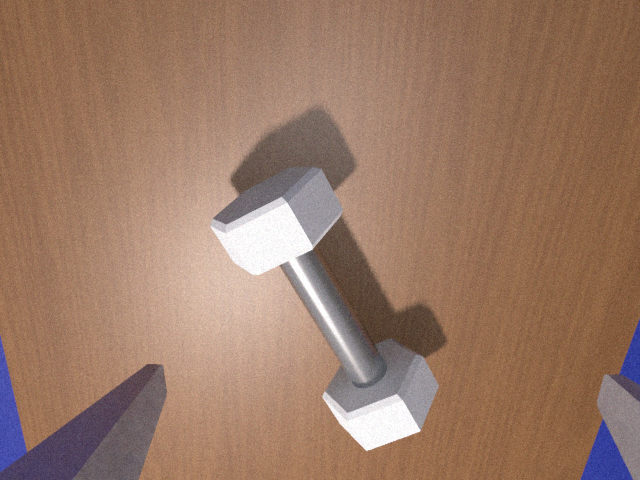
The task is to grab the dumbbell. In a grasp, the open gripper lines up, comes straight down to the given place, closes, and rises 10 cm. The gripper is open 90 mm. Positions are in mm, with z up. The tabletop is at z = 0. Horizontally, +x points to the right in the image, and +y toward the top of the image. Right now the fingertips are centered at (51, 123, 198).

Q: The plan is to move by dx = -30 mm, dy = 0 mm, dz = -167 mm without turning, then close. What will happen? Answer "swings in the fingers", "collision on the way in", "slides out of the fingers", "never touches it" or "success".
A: slides out of the fingers

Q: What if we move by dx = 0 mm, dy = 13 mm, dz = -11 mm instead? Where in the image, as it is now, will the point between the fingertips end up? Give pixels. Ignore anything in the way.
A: (379, 302)

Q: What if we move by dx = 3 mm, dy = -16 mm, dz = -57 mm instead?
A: (373, 306)
